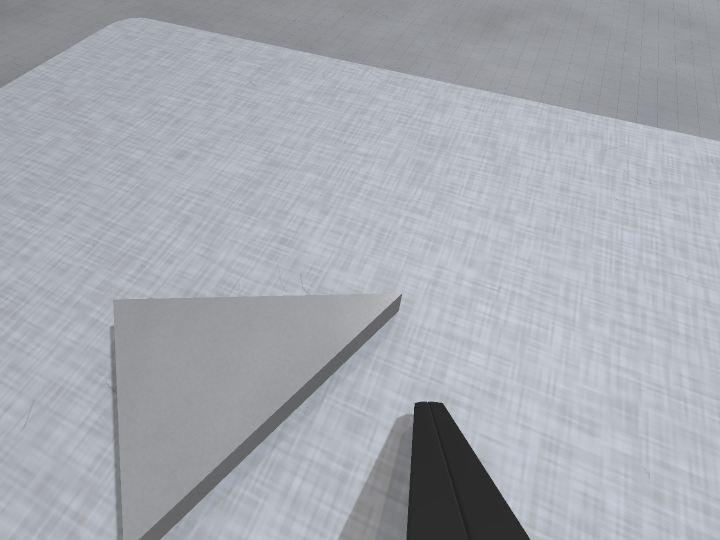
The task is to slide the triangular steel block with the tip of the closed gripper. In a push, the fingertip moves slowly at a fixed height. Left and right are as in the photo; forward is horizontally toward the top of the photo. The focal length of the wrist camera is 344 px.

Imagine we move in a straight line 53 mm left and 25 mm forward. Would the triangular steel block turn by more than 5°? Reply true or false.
true

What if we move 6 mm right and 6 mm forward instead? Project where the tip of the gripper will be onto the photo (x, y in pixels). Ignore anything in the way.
(446, 388)

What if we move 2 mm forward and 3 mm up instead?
(428, 402)
